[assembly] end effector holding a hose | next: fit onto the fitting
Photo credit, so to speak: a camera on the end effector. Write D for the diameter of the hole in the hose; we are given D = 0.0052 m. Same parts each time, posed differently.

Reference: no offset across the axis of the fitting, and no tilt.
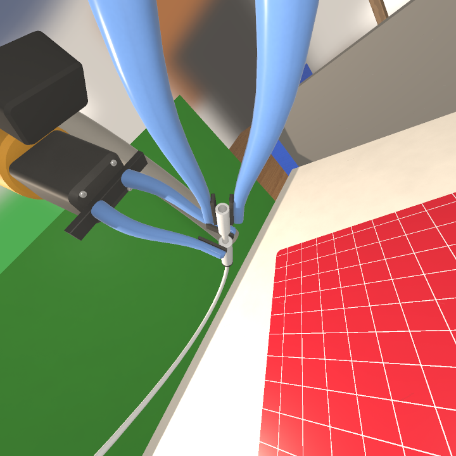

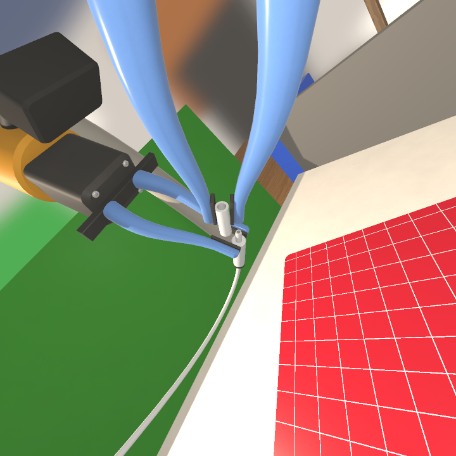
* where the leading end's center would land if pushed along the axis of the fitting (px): (226, 232)
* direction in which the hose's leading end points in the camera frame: [0.08, 0.54, 0.84]
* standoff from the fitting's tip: 1.2 mm

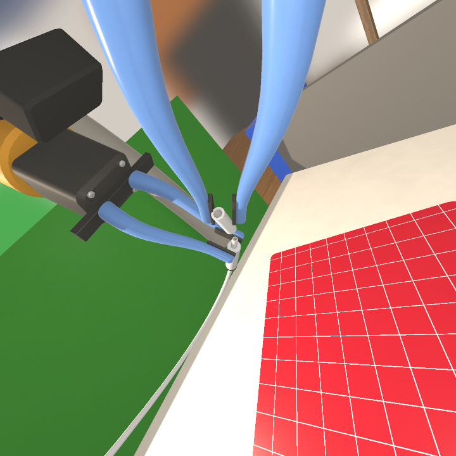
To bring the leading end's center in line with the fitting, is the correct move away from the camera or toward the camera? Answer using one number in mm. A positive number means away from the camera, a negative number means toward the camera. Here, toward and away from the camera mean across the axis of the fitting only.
-3.3
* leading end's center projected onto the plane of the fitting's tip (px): (230, 234)
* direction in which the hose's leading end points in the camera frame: [0.29, 0.32, 0.90]
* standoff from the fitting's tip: 8.1 mm

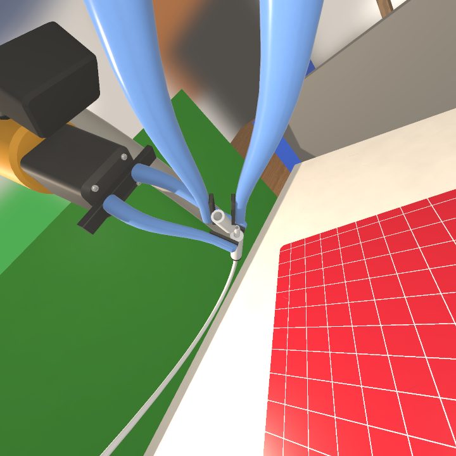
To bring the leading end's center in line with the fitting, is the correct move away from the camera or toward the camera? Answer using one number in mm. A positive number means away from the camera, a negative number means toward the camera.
+1.7
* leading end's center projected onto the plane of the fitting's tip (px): (229, 229)
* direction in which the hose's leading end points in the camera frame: [0.26, 0.23, 0.94]
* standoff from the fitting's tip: 3.4 mm

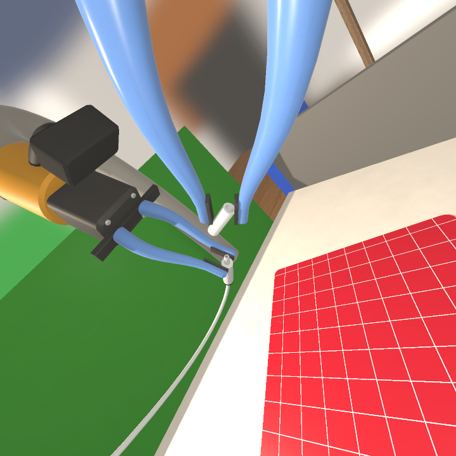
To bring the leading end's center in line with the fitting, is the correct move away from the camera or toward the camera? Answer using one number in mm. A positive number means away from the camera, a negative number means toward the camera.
-1.9
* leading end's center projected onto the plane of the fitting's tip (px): (217, 255)
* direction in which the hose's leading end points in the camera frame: [-0.40, 0.49, 0.77]
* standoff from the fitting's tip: 37.6 mm

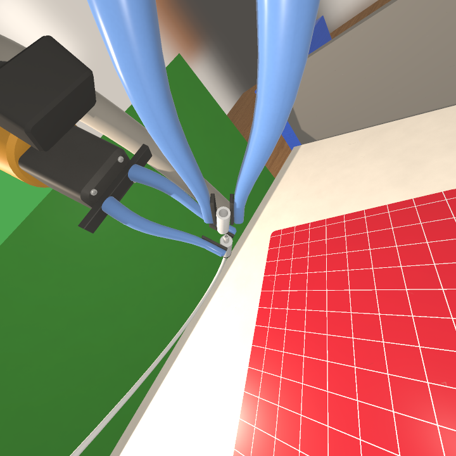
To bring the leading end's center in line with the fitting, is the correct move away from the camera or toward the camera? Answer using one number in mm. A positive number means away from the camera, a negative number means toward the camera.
+0.4
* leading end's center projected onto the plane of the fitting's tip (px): (223, 237)
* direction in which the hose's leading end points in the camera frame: [-0.03, 0.33, 0.94]
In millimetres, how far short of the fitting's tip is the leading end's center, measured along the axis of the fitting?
Can't tell exactly from this far: about 13 to 30 mm. A closer look would help.

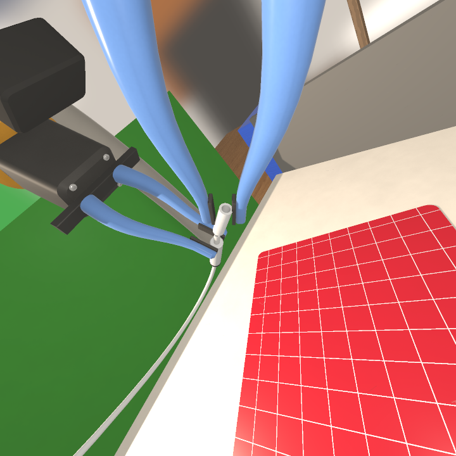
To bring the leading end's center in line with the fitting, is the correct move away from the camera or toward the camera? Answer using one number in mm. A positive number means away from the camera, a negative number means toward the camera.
+1.6
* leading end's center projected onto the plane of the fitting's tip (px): (218, 237)
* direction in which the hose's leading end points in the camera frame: [-0.20, 0.47, 0.86]
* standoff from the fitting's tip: 9.9 mm

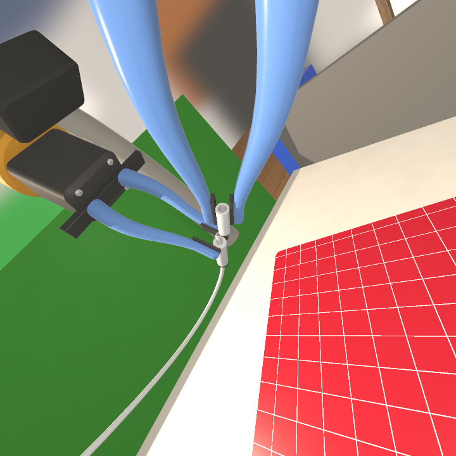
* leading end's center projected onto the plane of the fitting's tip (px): (224, 233)
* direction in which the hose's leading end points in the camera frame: [0.03, 0.47, 0.88]
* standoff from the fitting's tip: 4.6 mm
